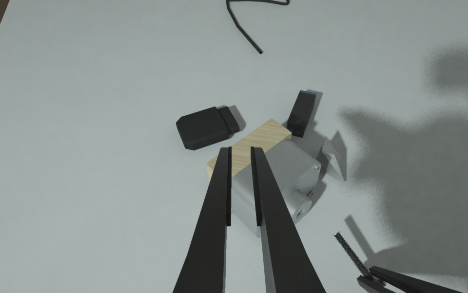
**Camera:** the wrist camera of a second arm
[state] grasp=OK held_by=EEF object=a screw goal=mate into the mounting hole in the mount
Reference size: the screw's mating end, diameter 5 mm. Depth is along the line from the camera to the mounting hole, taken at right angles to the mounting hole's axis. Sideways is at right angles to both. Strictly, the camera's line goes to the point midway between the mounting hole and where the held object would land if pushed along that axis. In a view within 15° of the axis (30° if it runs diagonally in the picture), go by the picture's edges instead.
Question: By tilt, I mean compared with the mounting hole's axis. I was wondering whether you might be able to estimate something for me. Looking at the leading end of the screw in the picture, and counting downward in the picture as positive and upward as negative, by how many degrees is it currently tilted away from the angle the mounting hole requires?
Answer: -13°

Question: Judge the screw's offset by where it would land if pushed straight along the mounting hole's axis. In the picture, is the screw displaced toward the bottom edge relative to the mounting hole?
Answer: No

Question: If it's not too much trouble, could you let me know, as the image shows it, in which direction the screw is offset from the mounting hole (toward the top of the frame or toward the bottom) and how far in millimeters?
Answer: Toward the top of the frame, 5.3 mm

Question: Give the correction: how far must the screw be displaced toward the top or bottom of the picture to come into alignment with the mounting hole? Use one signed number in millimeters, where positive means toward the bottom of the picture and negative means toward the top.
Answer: +5.3 mm

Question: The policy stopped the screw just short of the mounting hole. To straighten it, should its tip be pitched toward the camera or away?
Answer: Its tip should be pitched away from the camera.

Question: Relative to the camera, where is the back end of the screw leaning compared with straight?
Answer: Away from the camera

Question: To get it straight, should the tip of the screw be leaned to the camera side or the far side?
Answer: Lean it 8° to the far side.
